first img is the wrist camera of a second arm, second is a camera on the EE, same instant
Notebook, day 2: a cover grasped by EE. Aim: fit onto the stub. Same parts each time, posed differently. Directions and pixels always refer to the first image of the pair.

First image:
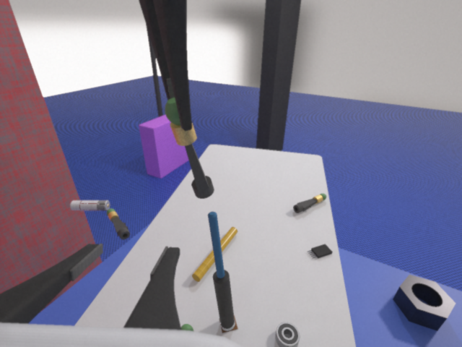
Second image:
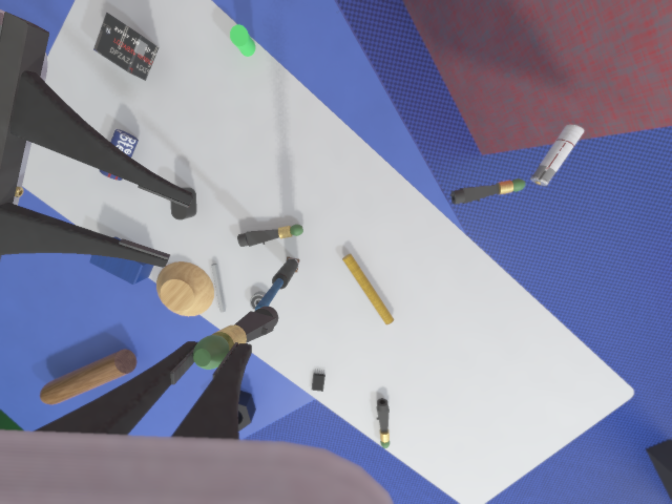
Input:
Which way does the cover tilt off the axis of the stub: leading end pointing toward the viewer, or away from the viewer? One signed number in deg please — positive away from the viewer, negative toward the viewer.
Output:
9

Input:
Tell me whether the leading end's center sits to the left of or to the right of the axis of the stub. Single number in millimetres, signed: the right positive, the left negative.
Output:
-2.7

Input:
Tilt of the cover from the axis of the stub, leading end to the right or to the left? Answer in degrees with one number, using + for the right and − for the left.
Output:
7

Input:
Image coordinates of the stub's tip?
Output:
[212, 213]

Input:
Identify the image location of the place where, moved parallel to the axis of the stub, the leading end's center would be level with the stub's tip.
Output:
[206, 207]

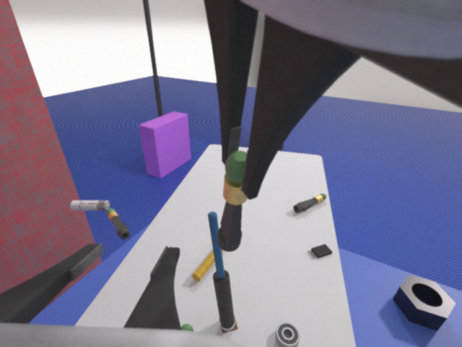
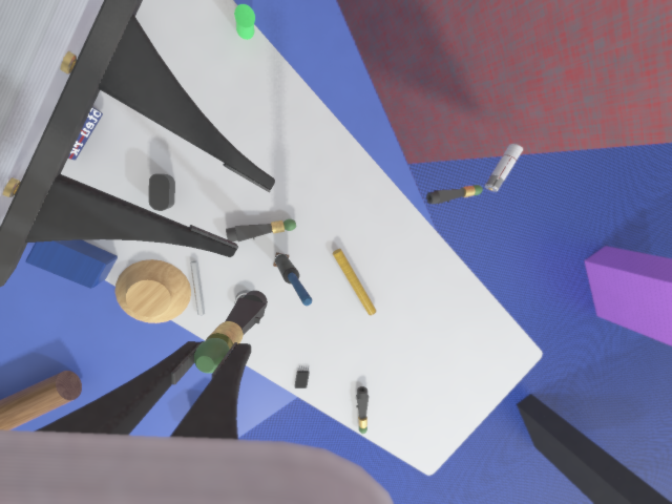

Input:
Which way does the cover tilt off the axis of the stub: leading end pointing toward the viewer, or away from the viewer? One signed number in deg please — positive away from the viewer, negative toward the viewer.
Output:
16

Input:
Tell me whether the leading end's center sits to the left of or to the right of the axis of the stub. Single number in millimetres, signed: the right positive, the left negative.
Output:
7.8

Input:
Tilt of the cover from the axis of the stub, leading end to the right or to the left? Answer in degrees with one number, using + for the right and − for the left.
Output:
-6

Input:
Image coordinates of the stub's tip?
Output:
[212, 213]

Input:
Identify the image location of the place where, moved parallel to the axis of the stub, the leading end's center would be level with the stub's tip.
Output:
[229, 243]

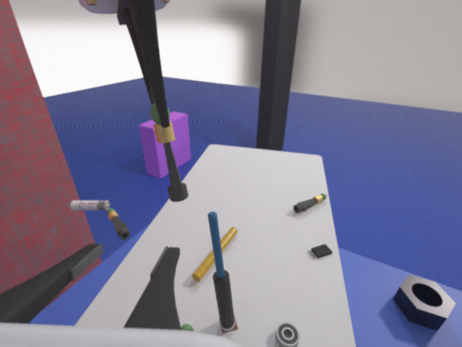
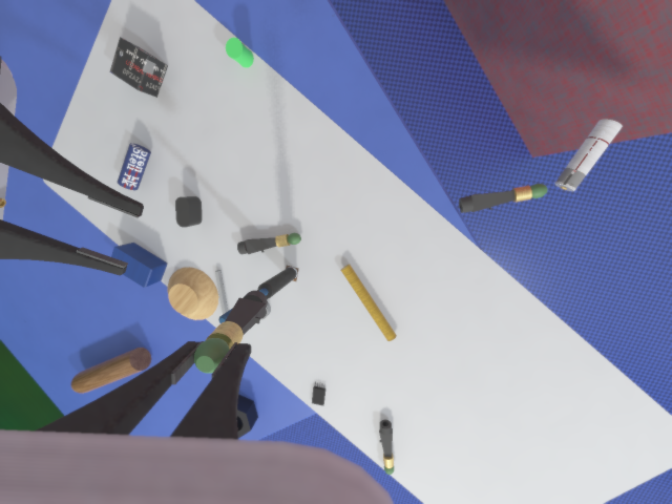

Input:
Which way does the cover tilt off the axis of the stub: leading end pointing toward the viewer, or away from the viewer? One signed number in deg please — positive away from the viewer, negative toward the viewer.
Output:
-9

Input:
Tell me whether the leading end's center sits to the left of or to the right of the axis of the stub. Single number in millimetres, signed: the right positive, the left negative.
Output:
-19.2

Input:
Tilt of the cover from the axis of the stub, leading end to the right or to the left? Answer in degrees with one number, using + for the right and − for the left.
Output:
1

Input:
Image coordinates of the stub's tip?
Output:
[212, 213]

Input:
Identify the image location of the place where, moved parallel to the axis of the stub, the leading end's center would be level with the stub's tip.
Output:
[180, 202]

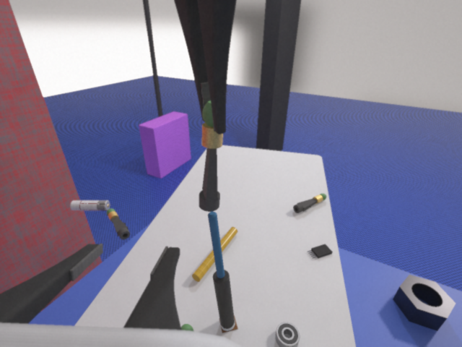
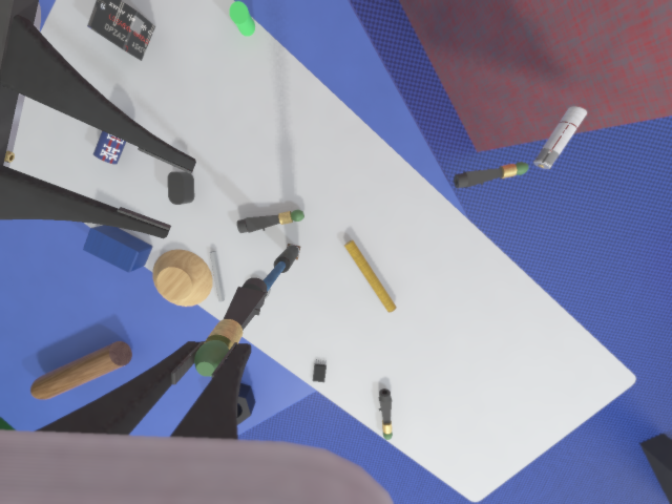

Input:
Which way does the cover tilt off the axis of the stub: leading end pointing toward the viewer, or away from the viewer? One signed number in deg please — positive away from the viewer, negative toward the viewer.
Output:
-1

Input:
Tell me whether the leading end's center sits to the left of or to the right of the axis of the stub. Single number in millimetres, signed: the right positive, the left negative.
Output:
-1.1

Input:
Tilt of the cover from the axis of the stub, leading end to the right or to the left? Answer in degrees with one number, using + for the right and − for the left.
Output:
-9

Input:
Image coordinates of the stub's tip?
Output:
[212, 213]

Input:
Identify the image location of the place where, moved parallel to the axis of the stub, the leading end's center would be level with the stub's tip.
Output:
[210, 216]

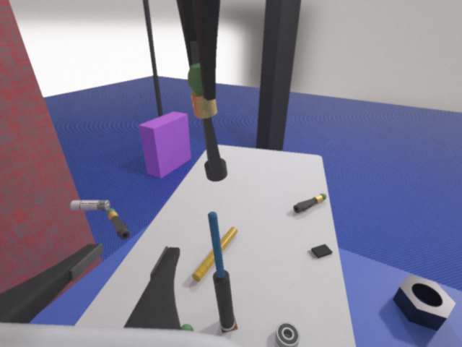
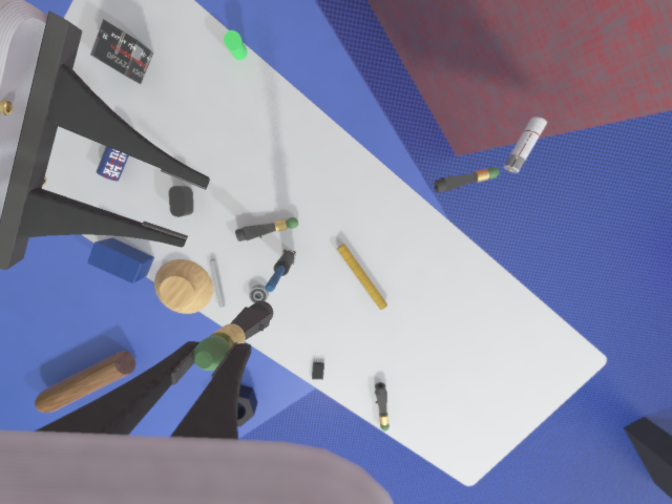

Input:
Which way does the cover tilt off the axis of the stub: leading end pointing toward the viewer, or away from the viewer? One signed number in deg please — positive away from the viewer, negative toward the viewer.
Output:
8

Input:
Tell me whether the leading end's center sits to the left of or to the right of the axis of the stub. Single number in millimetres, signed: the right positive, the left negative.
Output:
6.0

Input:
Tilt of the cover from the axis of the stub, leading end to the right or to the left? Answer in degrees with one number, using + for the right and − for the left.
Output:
3

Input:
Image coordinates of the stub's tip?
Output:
[212, 213]

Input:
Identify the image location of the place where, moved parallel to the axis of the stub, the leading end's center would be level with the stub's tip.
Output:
[221, 210]

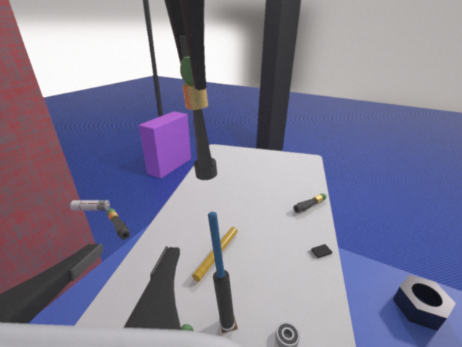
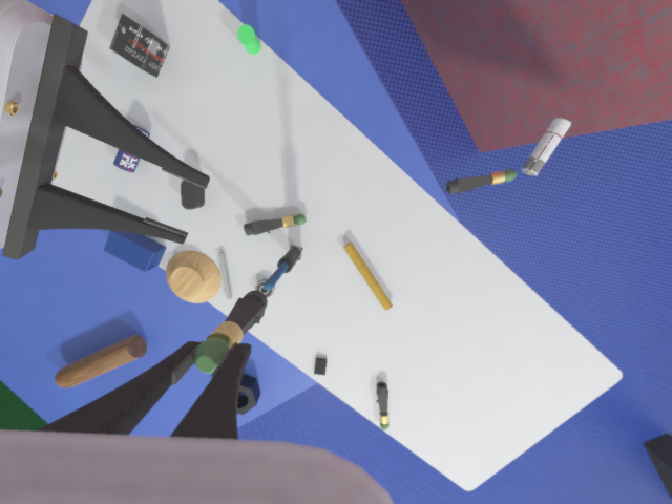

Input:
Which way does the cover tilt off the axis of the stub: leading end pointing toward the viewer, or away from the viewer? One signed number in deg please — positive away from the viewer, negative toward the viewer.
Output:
0

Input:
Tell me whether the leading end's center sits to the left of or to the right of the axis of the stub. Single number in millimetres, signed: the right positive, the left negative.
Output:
0.0

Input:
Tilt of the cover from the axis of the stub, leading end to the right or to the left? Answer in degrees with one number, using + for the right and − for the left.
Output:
0

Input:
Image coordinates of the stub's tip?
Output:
[212, 213]

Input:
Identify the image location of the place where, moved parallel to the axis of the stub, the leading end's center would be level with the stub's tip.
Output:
[212, 213]
